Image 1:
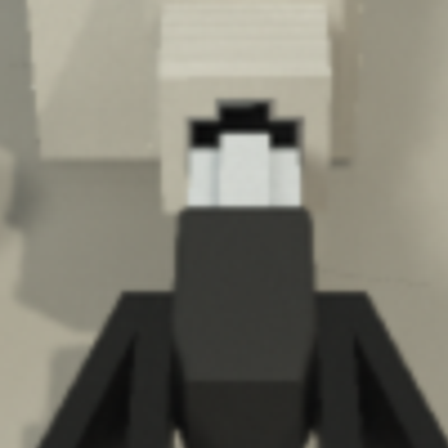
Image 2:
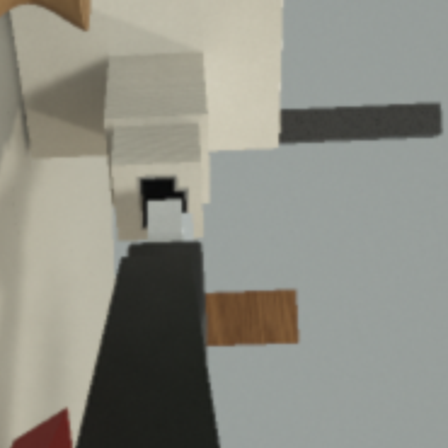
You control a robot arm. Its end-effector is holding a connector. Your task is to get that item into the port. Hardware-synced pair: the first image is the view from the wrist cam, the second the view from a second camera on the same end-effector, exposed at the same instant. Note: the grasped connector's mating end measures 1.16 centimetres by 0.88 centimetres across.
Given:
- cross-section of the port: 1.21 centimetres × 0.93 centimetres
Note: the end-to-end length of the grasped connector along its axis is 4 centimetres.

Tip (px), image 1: x=244, y=175
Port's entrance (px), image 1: x=244, y=146
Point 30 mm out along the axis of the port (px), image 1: x=246, y=314
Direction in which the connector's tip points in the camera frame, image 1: [0.00, -0.61, 0.79]
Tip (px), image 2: x=165, y=223
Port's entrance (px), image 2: x=158, y=202
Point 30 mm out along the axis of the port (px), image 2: x=158, y=293
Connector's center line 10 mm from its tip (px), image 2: x=166, y=253
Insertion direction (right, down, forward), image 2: [0.00, -0.62, 0.79]
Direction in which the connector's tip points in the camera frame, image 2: [0.00, -0.61, 0.79]
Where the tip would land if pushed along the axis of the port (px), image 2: x=165, y=202
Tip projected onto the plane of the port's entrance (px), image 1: x=244, y=135

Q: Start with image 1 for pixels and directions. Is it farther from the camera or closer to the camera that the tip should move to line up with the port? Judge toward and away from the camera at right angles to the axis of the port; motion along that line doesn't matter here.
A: Farther

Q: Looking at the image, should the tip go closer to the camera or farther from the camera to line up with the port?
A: Farther
